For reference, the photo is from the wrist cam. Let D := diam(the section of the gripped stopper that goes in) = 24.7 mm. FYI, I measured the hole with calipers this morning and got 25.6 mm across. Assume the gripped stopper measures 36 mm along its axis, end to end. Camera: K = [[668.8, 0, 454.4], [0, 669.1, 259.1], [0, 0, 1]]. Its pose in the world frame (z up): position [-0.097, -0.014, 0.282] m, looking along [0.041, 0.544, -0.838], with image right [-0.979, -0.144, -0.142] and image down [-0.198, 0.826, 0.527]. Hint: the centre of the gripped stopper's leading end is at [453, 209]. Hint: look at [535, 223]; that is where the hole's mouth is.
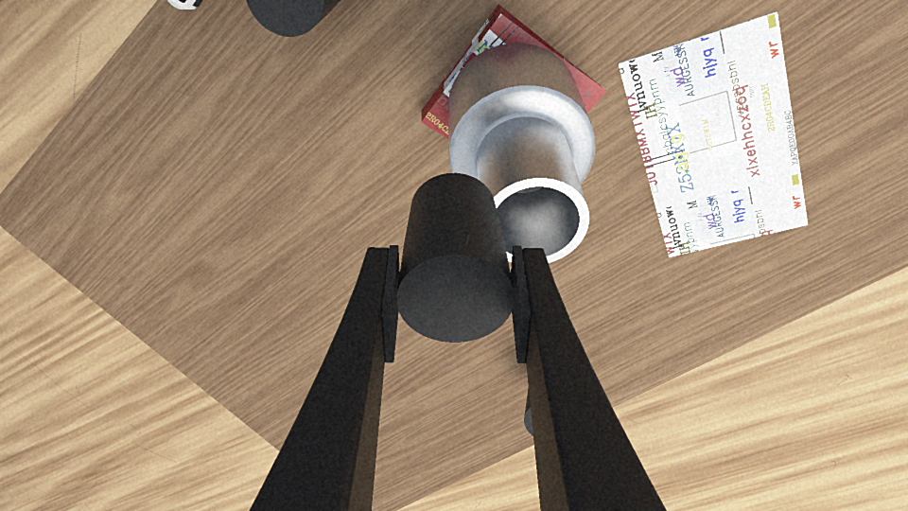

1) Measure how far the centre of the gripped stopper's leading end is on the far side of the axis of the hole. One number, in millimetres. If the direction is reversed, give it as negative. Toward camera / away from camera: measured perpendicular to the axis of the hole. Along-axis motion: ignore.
-16

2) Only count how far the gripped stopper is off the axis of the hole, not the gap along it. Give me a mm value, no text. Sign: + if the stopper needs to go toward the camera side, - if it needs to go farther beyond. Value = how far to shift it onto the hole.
-16

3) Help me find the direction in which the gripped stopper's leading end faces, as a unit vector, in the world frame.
[0.17, -0.09, -0.98]

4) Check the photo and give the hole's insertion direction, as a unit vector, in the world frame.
[0.17, -0.09, -0.98]

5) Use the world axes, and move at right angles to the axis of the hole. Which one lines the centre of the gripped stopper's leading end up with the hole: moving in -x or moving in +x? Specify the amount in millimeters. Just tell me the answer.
-x, 25 mm

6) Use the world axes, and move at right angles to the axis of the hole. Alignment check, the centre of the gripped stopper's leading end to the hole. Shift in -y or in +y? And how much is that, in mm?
+y, 10 mm

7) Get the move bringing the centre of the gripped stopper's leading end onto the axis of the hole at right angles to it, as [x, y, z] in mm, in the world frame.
[-25.2, 9.7, -5.3]

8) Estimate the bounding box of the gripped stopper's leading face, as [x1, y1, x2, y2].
[411, 172, 495, 242]

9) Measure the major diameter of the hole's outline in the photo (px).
89 px

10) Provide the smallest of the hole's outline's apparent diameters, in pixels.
71 px

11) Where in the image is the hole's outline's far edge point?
[537, 258]

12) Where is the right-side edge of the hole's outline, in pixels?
[579, 218]

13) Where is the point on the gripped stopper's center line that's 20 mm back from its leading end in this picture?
[454, 256]

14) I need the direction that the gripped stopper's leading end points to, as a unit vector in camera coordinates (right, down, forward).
[-0.02, -0.63, 0.78]

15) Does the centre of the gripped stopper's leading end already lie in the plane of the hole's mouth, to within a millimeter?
No

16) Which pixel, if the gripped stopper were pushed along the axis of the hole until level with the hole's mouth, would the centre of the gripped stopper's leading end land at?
[452, 185]

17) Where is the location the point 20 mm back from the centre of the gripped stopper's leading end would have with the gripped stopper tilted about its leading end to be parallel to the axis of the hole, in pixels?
[454, 256]

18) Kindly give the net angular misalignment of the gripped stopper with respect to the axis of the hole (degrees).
0°
